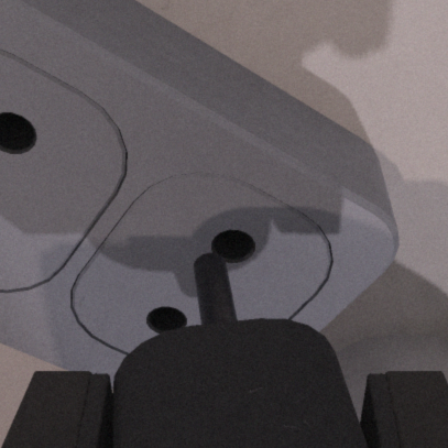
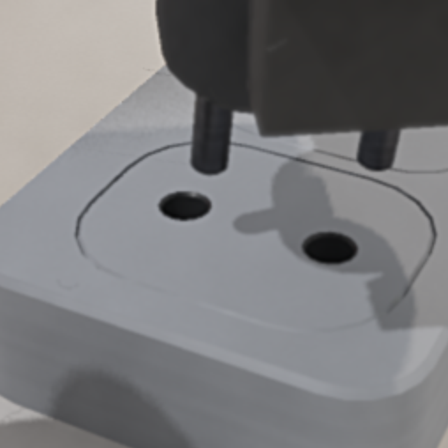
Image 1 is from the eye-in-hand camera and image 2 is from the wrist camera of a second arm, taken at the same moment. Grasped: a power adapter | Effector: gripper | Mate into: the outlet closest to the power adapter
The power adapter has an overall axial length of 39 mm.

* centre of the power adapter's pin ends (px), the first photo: [211, 316]
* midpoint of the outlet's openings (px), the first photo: [198, 285]
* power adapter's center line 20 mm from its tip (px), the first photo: [230, 434]
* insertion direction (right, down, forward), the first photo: [0.00, -0.59, 0.81]
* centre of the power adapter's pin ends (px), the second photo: [292, 164]
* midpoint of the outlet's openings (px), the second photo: [255, 226]
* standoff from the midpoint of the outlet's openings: 9.8 mm
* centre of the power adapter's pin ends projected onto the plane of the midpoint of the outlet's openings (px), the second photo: [289, 235]
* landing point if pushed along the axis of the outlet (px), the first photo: [213, 267]

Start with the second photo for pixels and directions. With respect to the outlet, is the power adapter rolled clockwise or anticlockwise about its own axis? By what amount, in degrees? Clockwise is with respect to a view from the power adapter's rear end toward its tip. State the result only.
anticlockwise, 34 degrees

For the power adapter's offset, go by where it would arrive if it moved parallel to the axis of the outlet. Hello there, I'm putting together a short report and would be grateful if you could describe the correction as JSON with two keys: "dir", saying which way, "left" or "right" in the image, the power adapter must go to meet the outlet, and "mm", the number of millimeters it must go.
{"dir": "left", "mm": 4.0}

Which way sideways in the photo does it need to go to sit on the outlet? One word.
left

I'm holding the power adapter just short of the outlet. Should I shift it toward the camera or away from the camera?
I should shift it away from the camera.

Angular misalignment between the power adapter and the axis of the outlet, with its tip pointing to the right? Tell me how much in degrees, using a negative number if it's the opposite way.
-4

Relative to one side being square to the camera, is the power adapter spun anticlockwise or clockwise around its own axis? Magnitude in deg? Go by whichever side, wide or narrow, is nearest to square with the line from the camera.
anticlockwise, 15 degrees

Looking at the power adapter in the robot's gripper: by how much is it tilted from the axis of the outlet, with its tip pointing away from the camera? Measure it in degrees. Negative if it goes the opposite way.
8

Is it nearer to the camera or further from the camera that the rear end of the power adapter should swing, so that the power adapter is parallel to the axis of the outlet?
further
